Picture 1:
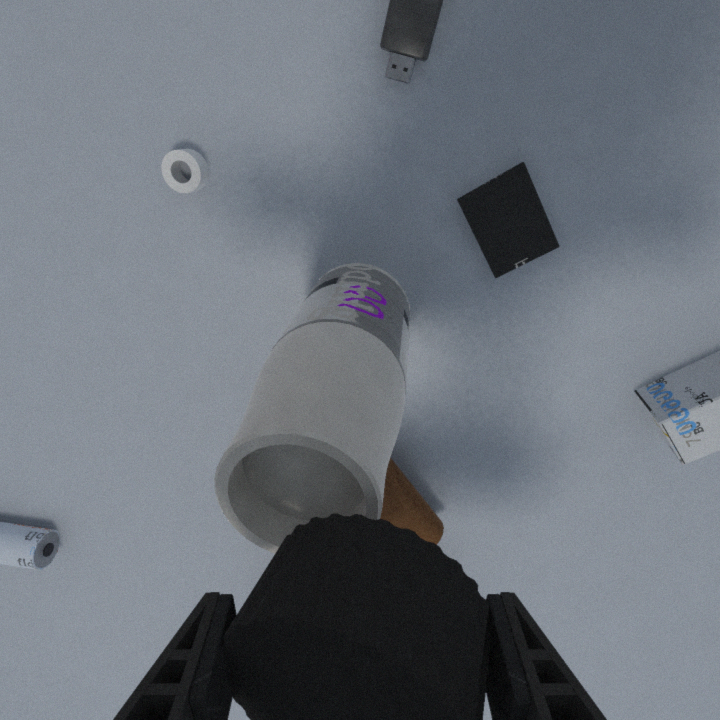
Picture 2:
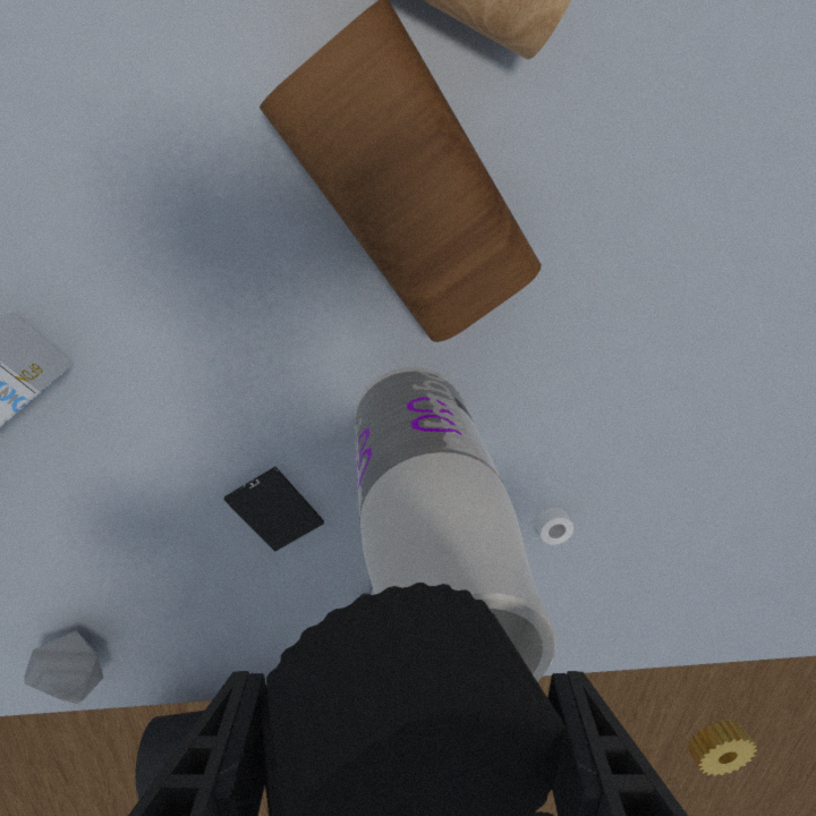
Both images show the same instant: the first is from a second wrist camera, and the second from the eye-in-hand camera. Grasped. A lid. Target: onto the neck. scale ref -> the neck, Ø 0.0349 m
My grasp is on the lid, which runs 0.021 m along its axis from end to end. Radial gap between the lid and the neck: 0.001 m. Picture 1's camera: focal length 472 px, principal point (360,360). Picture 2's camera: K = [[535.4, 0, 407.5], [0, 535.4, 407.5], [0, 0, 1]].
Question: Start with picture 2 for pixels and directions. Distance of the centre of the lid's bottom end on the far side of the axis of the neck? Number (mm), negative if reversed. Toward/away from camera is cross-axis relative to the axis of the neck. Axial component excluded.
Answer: -14.3

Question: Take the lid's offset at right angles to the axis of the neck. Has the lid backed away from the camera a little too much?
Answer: No

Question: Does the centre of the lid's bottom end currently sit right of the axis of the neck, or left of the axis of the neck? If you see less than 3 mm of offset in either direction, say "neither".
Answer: left

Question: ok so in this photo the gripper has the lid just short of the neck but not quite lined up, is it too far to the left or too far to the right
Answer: too far to the left

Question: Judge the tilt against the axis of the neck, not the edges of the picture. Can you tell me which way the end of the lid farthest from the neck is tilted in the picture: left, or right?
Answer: Right

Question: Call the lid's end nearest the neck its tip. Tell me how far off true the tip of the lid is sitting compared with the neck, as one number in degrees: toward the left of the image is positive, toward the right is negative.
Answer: 13°
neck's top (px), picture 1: (296,501)
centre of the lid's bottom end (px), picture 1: (377,600)
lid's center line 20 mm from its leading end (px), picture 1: (337,712)
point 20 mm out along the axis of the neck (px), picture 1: (267,588)
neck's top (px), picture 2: (473,660)
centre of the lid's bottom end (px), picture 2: (387,682)
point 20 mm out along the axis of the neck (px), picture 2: (500,764)
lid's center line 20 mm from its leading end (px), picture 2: (432,807)
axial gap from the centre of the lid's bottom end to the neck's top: 11.4 mm
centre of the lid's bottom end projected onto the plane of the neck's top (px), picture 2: (382,627)
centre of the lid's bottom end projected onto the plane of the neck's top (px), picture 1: (382,551)
